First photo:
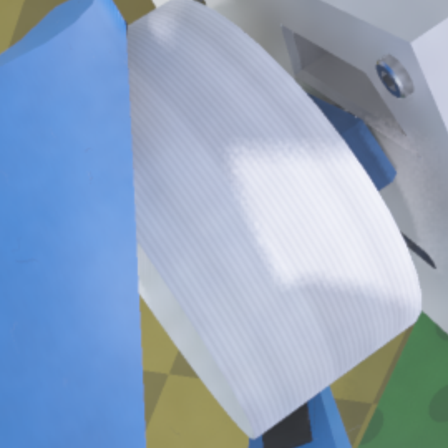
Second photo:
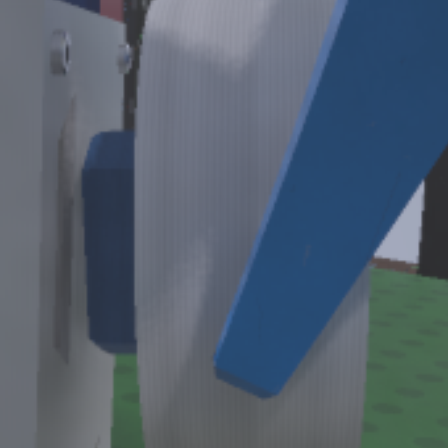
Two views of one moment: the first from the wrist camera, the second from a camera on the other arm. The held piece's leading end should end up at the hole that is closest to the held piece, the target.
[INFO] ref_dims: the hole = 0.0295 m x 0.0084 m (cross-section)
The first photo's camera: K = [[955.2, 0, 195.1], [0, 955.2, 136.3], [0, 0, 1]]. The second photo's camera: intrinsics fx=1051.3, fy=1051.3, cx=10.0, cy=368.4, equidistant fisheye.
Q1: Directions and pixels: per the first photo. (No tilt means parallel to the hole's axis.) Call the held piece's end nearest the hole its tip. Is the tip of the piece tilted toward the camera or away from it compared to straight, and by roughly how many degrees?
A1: Away from the camera, 5°

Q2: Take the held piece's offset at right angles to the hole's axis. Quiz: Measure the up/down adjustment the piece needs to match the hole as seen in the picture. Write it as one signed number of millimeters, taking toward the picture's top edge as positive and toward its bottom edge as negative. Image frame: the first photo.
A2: +3.9 mm

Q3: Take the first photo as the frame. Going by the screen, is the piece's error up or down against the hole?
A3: The error is down on the screen.

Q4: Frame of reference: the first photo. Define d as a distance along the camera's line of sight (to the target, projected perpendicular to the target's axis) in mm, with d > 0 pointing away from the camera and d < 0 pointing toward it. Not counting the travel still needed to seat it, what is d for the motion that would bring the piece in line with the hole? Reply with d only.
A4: -5.2

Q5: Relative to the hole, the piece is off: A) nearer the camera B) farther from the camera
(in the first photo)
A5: B
